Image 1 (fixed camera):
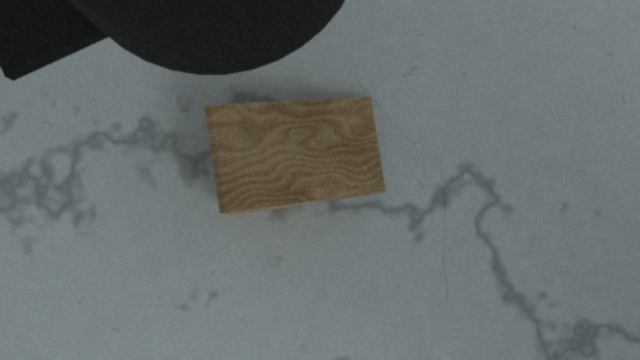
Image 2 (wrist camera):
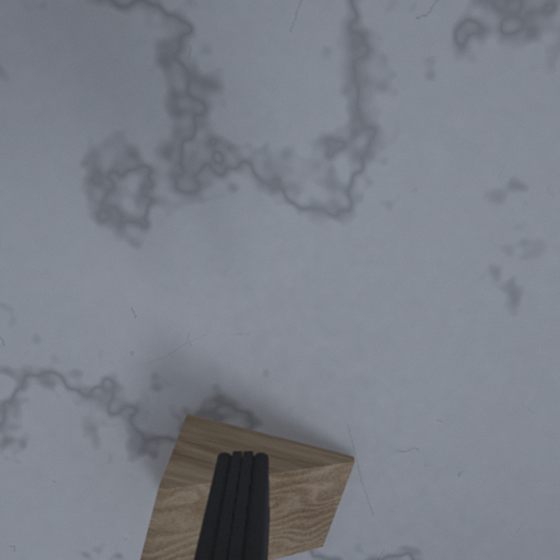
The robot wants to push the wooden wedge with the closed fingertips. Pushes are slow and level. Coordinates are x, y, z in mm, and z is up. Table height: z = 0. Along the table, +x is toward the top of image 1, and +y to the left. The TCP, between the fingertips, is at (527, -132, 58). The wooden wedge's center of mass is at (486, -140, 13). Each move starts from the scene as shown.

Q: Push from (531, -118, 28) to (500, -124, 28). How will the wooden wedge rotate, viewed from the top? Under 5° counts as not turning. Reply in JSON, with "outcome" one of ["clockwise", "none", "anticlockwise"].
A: {"outcome": "anticlockwise"}

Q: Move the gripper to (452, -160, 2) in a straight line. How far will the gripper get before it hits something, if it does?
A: About 56 mm

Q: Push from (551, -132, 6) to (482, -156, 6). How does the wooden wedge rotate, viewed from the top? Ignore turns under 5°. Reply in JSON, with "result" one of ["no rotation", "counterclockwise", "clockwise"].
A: {"result": "clockwise"}
